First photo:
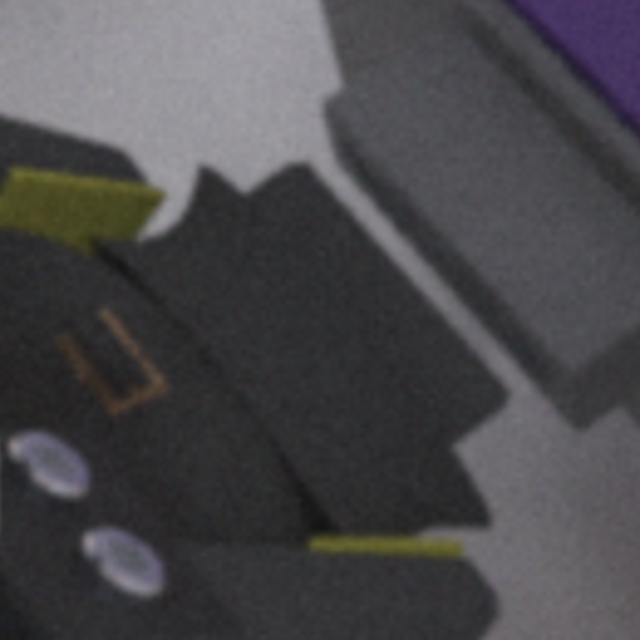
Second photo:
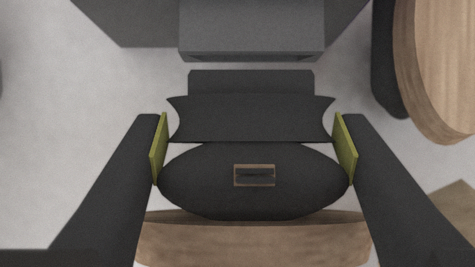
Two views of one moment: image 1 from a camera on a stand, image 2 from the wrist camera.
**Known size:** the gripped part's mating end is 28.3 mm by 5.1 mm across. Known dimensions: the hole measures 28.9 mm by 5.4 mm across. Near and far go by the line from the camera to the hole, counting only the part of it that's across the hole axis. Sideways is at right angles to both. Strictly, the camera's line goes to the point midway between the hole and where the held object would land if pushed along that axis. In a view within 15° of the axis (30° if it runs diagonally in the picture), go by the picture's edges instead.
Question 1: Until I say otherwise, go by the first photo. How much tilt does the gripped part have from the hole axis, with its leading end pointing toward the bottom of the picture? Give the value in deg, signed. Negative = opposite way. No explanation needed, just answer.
0
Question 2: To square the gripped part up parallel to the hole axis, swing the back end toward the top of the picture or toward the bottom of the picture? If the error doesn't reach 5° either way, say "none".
none
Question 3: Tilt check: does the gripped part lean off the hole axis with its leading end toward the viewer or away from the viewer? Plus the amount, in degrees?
0°
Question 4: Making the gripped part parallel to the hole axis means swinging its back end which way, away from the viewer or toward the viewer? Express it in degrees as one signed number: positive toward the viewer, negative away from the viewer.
0
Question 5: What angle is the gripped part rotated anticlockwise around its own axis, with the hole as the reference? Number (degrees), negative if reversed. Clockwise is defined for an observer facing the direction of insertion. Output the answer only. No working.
0
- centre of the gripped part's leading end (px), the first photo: (411, 290)
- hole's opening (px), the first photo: (445, 266)
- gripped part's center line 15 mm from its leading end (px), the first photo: (244, 409)
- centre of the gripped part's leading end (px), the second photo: (250, 71)
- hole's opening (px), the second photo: (250, 58)
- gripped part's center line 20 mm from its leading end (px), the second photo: (250, 159)
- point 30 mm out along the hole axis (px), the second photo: (250, 189)
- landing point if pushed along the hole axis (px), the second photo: (250, 58)
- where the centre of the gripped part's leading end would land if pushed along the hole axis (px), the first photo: (445, 266)
